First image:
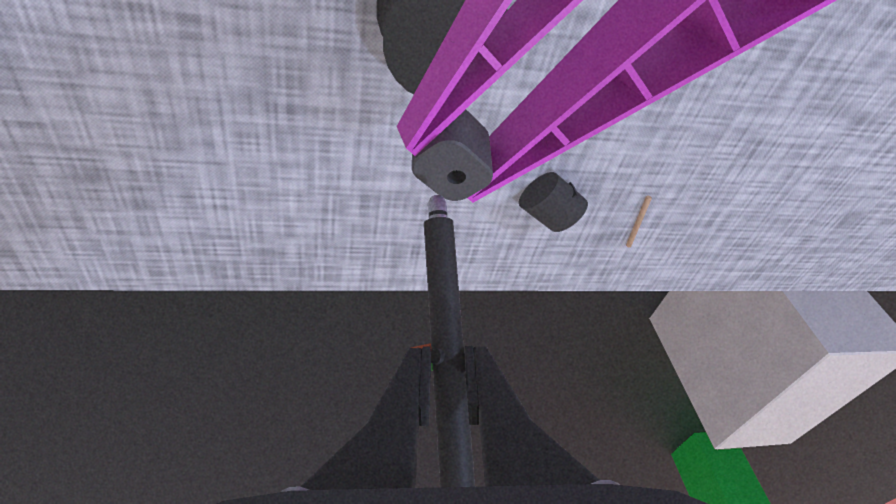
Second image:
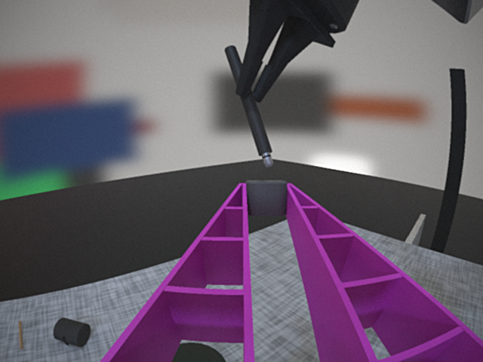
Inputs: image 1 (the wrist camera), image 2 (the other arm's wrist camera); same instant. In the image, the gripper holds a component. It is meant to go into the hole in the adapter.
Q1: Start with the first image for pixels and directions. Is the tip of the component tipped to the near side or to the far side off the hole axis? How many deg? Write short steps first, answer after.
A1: If it were straight, the component would be seen about 47° from end-on
It's seen about 65° from end-on
Its rear end leans 65 - 47 = 18° to the far side, so its tip points to the near side
Final answer: near side, 18°

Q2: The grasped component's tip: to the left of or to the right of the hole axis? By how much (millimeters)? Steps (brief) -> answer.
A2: Tip at (436, 197), hole at (456, 177)
Gap along the axis ≈ 7.5 mm
Pushed straight in, it lands at (436, 176)
Its miss has a component of 20.0 px left
Scale that way ≈ 3.81 px/mm
Offset = 20.0 / 3.81 = 5.2 mm
Final answer: left, 5.2 mm

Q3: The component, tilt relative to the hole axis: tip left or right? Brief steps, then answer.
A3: Tip at (436, 197)
50 mm back along its center line: (451, 401)
If it were straight, that would be at (437, 383)
The difference has a component of 12.2 px right
At about 4.76 px/mm, that's 12.2 / 4.76 = 2.6 mm
Its rear end leans asin(2.6 / 50) = 3° that way, so its tip points left
Final answer: left

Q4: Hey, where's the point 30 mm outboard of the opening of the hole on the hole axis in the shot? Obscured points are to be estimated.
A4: (460, 270)

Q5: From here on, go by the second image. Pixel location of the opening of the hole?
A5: (263, 181)

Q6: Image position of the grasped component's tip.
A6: (269, 166)

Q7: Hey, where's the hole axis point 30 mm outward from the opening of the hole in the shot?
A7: (263, 121)

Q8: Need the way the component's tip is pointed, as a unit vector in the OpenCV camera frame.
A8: [0.28, 0.95, -0.10]

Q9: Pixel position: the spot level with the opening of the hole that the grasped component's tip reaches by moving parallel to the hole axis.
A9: (269, 180)
